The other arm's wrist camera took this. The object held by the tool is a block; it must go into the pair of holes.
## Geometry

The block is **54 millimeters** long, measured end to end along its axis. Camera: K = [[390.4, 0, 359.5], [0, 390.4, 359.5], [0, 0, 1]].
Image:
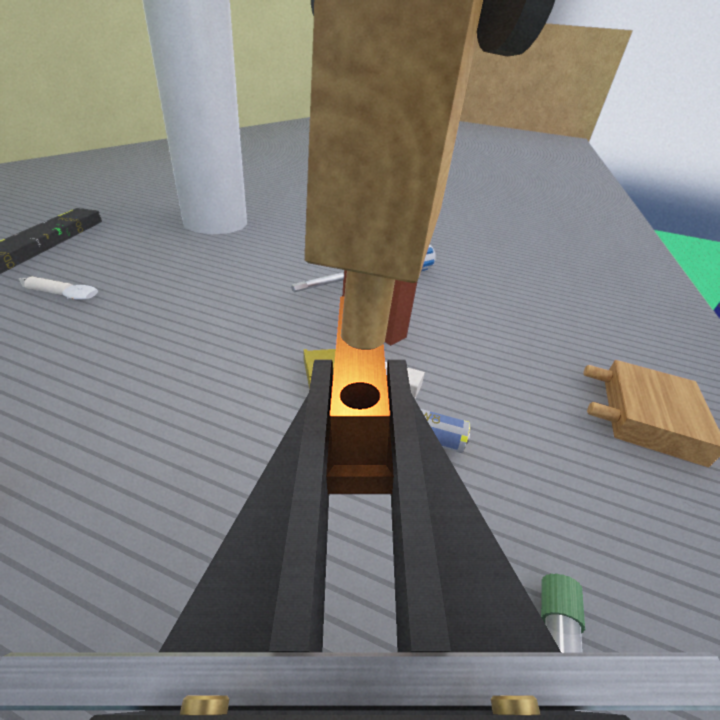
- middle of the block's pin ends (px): x=382, y=300
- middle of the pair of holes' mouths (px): x=360, y=343
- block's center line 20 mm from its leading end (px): x=399, y=187
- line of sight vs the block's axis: 68°
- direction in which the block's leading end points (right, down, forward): [-0.11, 0.85, 0.52]
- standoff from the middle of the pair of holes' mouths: 14.8 mm
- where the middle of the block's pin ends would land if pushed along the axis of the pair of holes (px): x=380, y=361
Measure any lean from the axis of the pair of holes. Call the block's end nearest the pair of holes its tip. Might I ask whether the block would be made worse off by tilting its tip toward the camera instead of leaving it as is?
Yes
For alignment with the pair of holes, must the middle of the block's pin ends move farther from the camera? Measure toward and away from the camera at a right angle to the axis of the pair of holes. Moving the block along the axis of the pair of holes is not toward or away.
yes
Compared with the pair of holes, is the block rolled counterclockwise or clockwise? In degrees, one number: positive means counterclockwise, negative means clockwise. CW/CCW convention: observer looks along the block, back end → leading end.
-14
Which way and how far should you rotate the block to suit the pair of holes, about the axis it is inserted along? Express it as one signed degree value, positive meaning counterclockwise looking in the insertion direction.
+14°
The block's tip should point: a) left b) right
b
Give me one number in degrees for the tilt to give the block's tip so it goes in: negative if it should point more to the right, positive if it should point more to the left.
-6°
